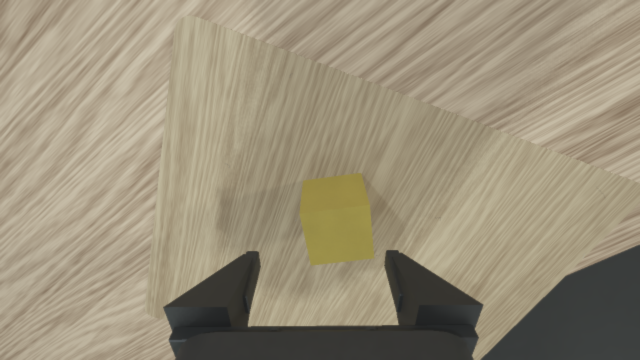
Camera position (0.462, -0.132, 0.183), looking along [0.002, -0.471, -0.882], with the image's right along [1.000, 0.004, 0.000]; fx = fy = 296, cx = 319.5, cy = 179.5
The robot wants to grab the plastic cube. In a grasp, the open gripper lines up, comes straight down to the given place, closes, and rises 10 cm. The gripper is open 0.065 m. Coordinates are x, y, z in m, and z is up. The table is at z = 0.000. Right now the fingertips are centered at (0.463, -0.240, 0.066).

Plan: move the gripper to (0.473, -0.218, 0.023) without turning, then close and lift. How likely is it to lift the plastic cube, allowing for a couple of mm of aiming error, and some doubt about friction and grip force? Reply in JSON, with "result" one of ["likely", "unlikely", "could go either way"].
{"result": "could go either way"}
